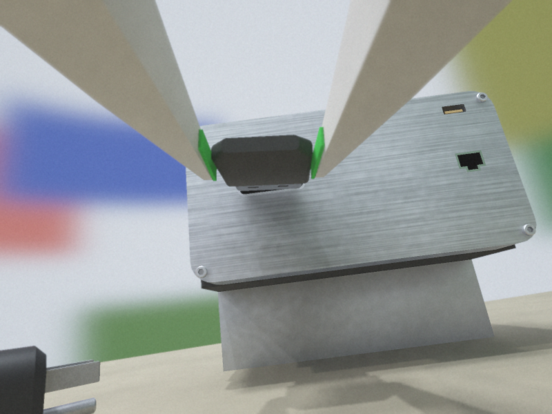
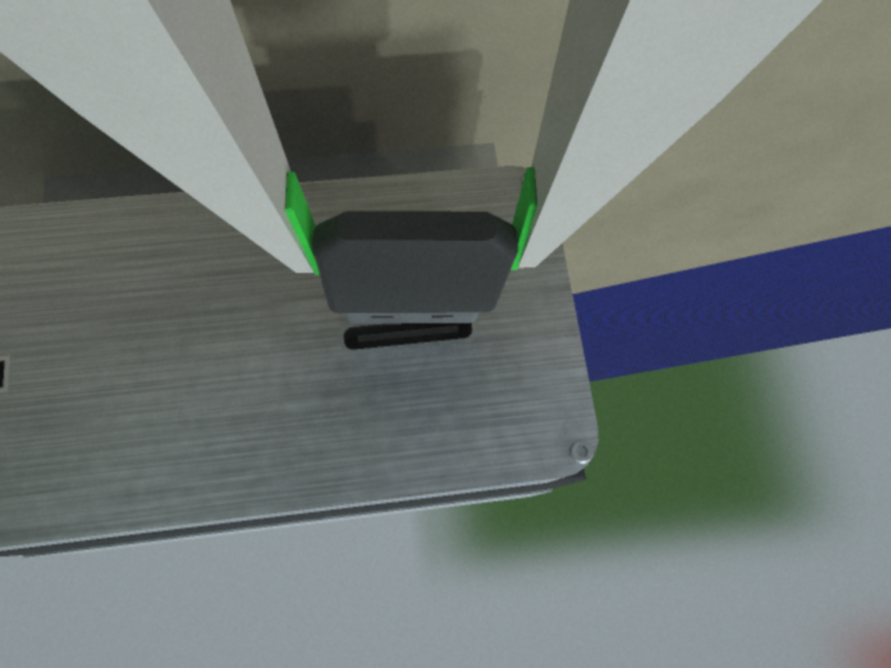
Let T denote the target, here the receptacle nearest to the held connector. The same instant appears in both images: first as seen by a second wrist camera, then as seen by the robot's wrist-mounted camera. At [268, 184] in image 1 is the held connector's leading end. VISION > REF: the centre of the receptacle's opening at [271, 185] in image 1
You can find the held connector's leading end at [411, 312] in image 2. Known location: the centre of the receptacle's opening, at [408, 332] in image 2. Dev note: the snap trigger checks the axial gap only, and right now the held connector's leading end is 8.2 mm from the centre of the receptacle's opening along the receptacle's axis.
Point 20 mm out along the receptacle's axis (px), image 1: [268, 170]
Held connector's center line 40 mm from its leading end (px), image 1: [261, 150]
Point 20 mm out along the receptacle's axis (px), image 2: [409, 307]
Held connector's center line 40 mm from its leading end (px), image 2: [416, 239]
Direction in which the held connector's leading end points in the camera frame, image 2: [-0.06, 0.32, 0.94]
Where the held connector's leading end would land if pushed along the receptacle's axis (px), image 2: [411, 322]
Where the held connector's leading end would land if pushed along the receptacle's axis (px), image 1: [269, 190]
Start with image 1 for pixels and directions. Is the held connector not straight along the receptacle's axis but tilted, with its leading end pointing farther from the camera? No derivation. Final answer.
Yes
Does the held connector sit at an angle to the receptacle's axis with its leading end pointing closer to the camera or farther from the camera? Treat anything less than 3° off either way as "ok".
ok
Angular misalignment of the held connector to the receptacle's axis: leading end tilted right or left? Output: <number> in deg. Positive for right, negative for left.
1
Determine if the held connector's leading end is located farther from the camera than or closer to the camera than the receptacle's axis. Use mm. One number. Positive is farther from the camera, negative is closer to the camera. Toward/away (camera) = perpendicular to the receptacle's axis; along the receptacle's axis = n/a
-3
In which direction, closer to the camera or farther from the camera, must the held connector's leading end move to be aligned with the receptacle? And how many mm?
Farther, 3 mm
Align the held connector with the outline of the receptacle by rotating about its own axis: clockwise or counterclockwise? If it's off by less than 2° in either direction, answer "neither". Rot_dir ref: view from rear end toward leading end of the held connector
Counterclockwise
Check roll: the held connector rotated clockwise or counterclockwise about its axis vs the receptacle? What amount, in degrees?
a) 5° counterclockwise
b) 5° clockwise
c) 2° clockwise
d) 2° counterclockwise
b
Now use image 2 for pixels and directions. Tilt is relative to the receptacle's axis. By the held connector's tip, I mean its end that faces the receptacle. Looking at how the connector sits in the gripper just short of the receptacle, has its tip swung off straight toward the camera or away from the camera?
Its tip has swung 2° toward the camera.
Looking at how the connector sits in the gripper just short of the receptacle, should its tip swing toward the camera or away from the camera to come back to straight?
Its tip should swing 2° away from the camera.
